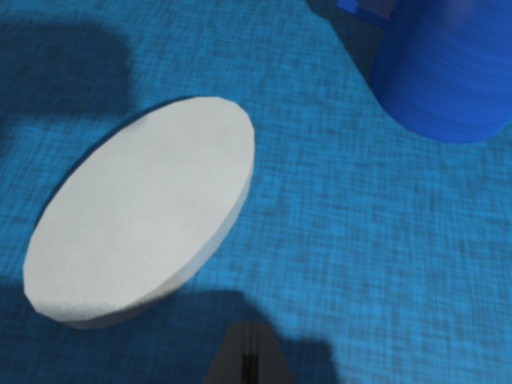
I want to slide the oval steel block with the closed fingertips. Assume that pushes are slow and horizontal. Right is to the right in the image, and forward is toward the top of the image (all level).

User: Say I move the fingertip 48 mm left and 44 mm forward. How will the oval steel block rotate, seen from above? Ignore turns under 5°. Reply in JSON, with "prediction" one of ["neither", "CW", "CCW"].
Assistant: {"prediction": "CW"}

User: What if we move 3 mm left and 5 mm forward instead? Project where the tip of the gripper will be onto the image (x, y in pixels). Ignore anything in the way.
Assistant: (241, 327)

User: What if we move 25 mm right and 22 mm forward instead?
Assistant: (321, 277)
